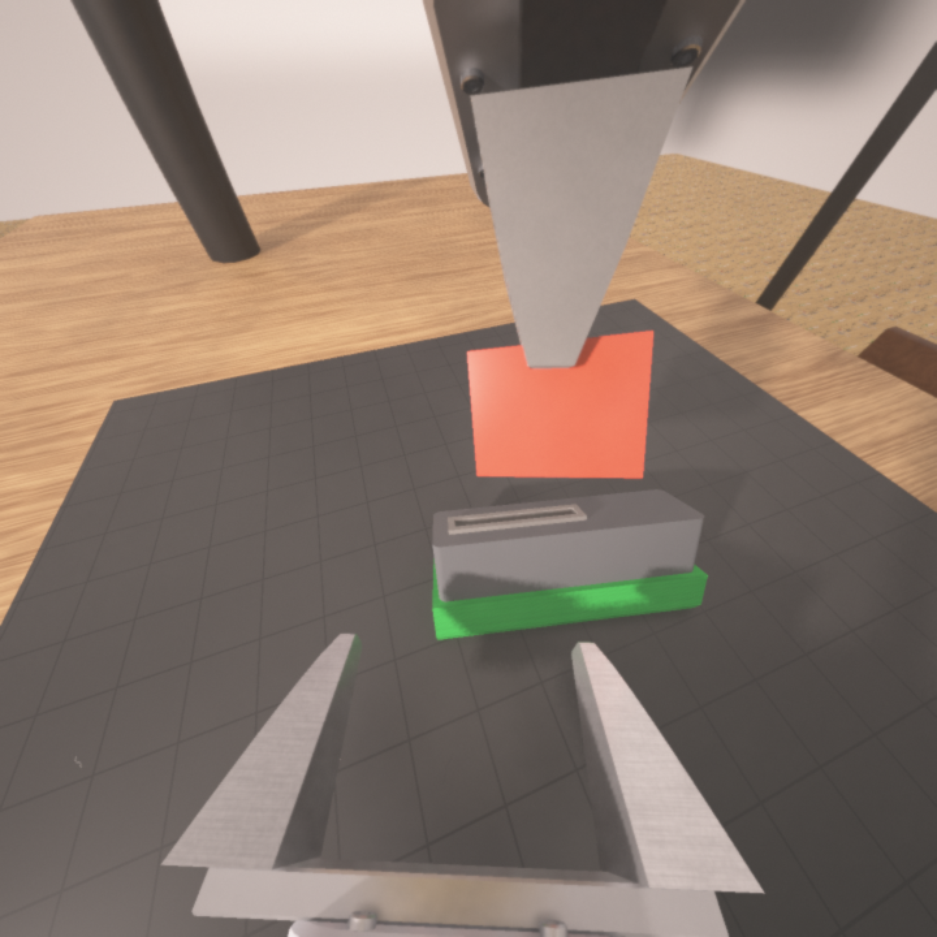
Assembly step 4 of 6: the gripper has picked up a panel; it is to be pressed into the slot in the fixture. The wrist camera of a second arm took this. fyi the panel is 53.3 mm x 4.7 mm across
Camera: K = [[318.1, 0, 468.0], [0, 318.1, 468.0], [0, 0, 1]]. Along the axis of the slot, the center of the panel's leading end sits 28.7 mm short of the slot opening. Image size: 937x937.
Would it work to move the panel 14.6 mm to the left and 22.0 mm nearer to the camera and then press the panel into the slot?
No. That move goes the wrong way. Tilt the panel's rear end 4° nearer to the camera, pivoting on its leading end. Roll it 21° anticlockwise, as seen from its rear end. Shift the panel 14.6 mm to the left and 22.0 mm further from the camera. Then push it straight in.
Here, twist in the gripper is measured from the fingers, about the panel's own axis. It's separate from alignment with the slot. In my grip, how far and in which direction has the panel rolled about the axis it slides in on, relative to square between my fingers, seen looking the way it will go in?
9° clockwise
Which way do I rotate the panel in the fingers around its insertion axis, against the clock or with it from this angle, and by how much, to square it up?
Against the clock, 9°
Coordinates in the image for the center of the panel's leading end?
(554, 475)
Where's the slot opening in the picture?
(515, 516)
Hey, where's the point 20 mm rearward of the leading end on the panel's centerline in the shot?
(553, 416)
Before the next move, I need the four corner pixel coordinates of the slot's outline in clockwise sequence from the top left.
(454, 520), (572, 507), (576, 513), (455, 526)
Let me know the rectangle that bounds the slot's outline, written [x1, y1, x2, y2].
[454, 507, 576, 526]
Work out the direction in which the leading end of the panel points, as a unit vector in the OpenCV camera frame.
[0.08, 0.96, 0.28]
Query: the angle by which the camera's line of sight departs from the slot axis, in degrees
61
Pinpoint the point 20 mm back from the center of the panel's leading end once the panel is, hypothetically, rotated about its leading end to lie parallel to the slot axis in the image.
(555, 417)
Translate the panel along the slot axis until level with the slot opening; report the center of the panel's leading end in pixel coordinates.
(552, 546)
